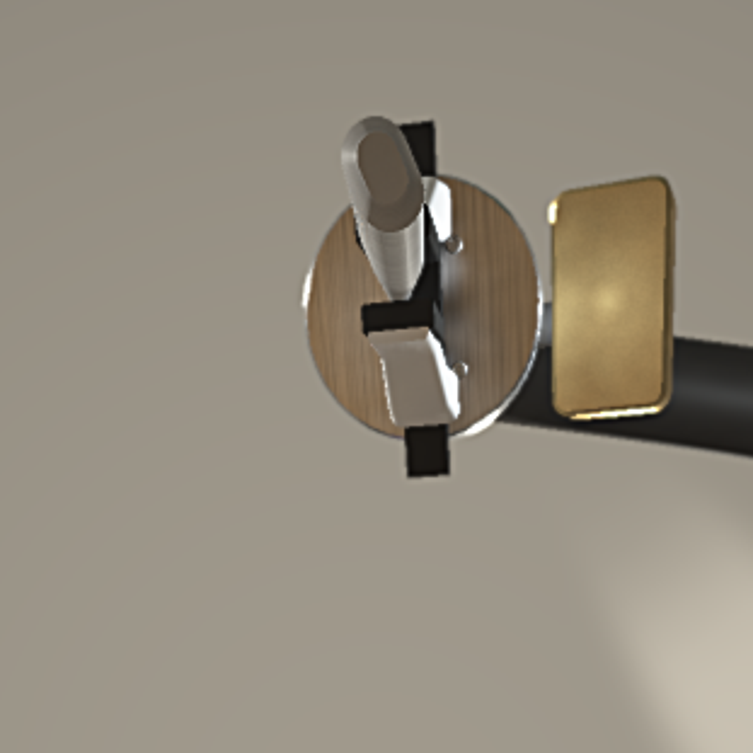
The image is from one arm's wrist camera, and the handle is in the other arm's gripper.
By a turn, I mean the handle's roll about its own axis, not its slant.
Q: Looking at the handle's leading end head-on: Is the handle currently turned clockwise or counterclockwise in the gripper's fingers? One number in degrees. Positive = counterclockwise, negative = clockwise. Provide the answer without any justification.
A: 22.1
